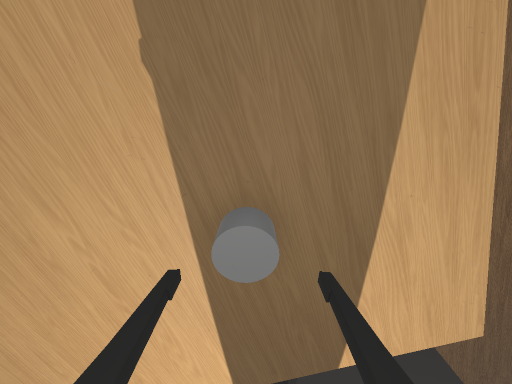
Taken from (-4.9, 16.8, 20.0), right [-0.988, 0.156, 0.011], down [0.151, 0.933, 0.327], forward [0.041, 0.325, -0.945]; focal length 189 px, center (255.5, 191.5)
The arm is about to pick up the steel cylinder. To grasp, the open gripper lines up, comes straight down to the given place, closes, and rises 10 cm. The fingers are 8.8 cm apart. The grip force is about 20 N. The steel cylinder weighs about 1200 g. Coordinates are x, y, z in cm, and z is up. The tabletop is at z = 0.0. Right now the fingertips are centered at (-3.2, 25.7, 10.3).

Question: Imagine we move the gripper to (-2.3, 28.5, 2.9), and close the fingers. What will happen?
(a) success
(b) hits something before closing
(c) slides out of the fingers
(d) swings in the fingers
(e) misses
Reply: a
